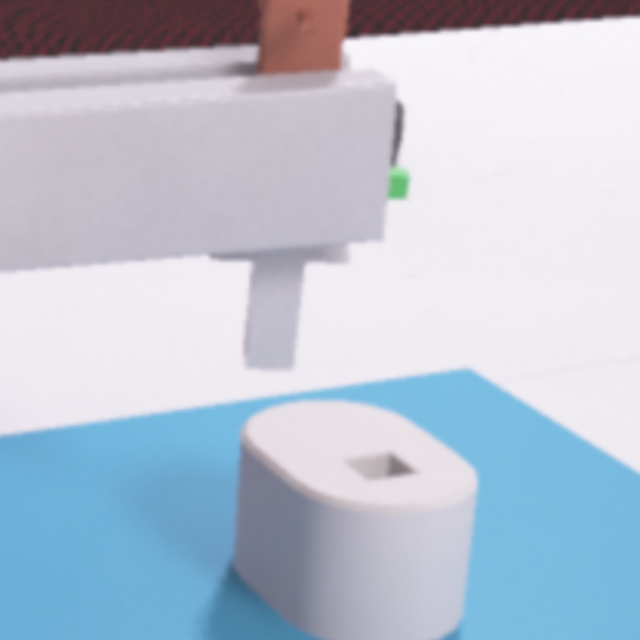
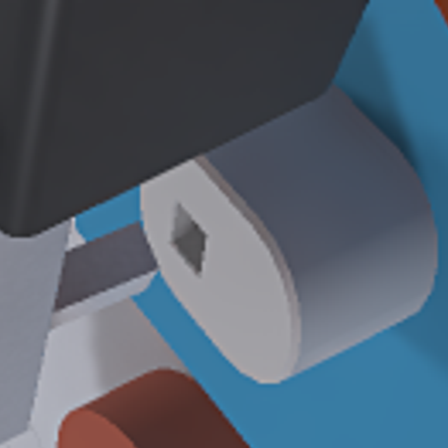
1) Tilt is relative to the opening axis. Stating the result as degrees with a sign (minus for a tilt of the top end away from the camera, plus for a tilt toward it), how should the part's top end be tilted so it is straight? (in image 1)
-4°
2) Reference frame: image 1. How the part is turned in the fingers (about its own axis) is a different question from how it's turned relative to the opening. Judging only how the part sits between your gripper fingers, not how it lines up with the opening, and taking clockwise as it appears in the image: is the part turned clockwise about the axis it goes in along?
Yes
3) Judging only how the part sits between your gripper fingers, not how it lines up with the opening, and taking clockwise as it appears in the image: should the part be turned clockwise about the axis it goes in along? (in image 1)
No
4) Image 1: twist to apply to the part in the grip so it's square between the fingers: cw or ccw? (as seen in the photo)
ccw
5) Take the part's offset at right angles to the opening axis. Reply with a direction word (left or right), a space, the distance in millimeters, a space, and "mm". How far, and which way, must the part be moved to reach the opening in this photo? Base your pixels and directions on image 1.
right 11 mm
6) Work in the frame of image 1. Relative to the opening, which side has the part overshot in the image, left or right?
Left
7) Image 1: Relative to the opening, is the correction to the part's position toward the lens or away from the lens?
Toward the lens
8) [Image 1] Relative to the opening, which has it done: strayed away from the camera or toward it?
away
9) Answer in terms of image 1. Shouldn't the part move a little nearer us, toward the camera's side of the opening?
Yes
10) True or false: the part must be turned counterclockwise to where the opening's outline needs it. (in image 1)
True
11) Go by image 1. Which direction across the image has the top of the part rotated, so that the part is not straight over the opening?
Right
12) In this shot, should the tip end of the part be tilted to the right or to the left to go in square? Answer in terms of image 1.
It should be tilted to the right.
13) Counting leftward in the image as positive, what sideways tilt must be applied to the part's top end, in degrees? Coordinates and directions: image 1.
2°
